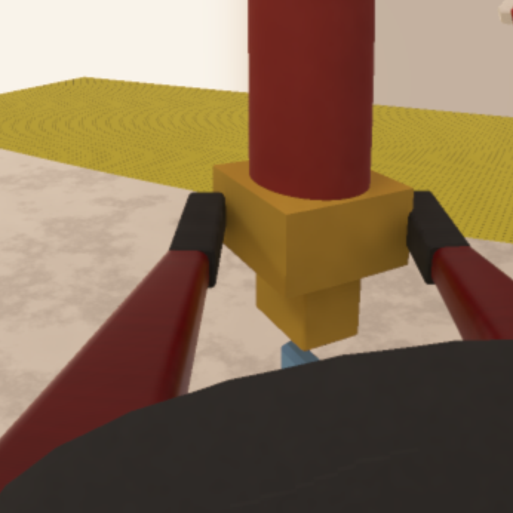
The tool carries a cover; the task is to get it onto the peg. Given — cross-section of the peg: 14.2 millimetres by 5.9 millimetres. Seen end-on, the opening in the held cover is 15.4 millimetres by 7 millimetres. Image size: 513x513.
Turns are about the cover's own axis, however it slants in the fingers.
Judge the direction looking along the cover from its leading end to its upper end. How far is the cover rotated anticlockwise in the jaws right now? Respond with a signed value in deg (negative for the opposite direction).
-27.4
